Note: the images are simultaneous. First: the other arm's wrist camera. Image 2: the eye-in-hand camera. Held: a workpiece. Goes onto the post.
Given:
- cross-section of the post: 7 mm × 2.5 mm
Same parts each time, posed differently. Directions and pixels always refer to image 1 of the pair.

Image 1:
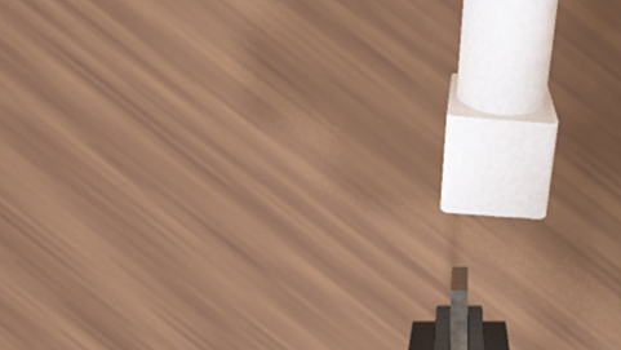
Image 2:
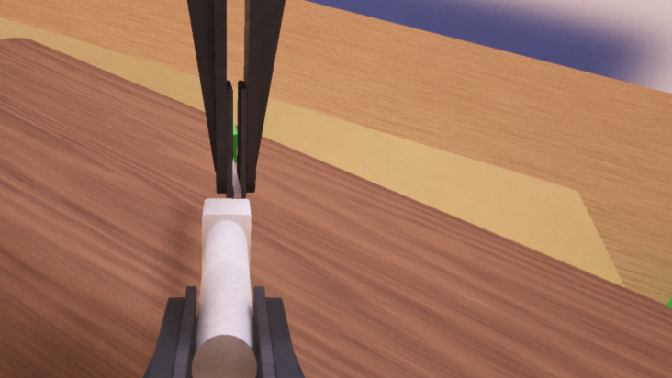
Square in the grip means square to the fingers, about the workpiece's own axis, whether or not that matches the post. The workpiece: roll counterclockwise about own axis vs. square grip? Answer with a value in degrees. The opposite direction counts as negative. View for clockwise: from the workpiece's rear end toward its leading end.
0
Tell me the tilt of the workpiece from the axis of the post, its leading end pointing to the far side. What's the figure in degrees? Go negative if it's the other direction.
+4
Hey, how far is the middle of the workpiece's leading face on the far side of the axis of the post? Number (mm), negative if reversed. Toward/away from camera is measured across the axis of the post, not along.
+2.3

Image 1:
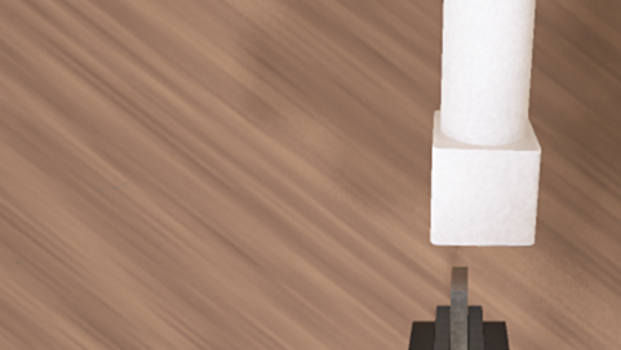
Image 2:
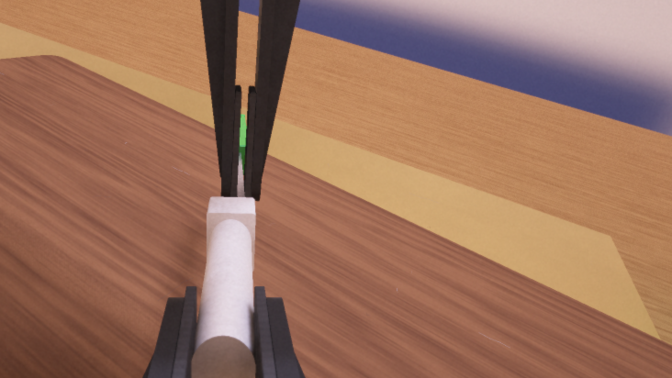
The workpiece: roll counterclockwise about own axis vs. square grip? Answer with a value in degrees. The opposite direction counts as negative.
0
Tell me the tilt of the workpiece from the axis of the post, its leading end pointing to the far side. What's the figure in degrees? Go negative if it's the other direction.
0
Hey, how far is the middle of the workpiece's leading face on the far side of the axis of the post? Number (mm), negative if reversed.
+2.4

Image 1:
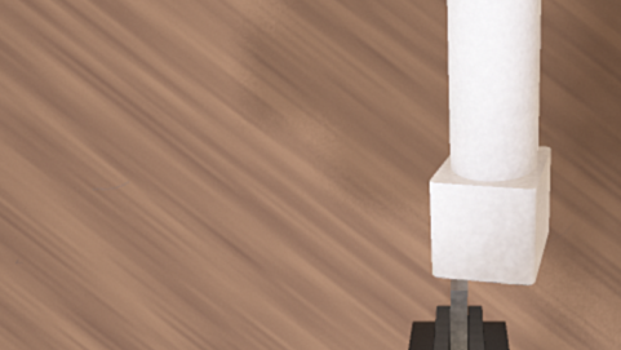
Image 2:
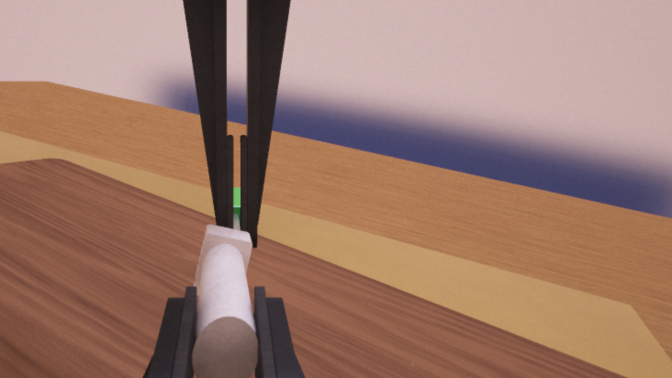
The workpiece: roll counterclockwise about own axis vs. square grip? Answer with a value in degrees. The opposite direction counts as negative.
-12
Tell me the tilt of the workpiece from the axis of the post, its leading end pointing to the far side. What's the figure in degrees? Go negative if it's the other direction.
-2
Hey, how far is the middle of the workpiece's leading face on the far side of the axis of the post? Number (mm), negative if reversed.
+0.3

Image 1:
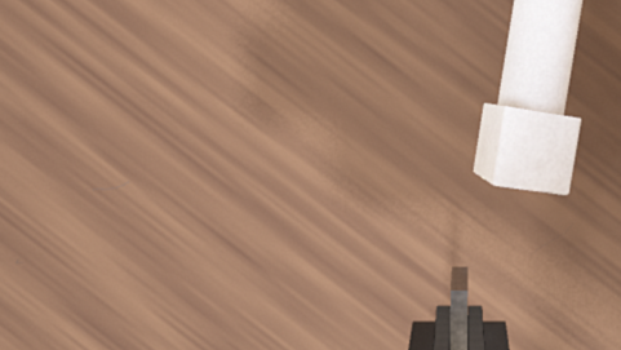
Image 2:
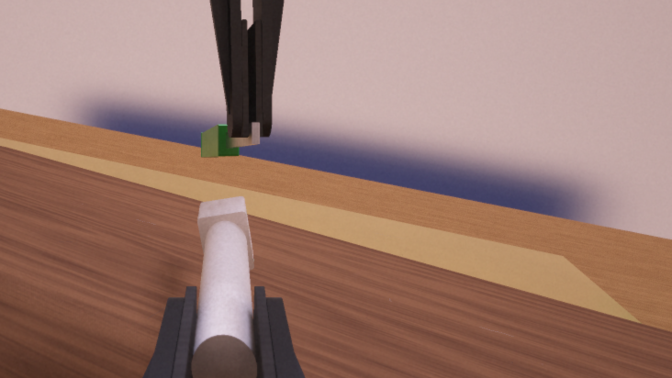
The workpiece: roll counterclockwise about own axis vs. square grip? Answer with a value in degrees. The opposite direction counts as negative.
+10
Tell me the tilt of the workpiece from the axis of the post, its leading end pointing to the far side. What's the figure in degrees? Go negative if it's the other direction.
-15
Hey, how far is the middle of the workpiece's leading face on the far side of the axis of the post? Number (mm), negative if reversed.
+29.8
